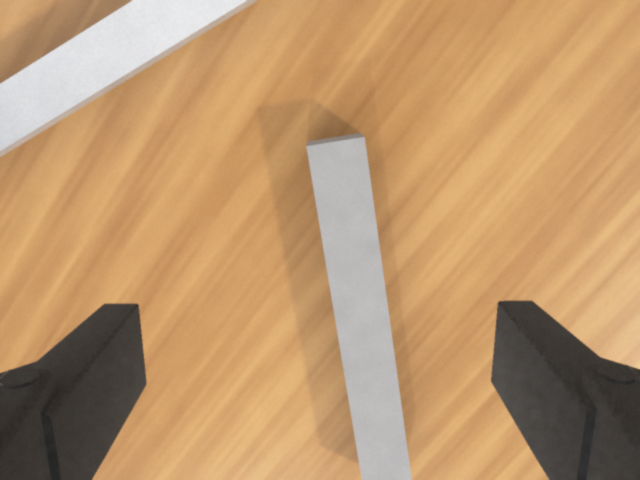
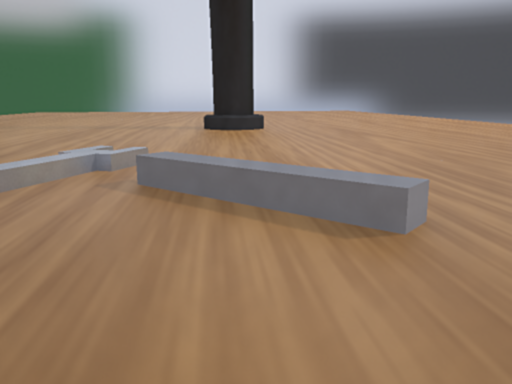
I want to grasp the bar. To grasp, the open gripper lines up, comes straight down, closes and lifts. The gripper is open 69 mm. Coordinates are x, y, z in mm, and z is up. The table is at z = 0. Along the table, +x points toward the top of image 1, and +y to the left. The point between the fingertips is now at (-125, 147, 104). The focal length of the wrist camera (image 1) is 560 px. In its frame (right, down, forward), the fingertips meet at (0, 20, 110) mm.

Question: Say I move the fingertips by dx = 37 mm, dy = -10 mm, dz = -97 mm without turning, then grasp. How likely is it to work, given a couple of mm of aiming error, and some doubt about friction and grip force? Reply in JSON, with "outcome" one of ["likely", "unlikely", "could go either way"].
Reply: {"outcome": "could go either way"}

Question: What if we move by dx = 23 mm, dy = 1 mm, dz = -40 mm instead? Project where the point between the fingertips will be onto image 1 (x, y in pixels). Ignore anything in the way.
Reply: (312, 189)

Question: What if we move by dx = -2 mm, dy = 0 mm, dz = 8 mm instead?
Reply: (318, 374)

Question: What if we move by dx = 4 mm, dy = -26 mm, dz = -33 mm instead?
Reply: (420, 272)
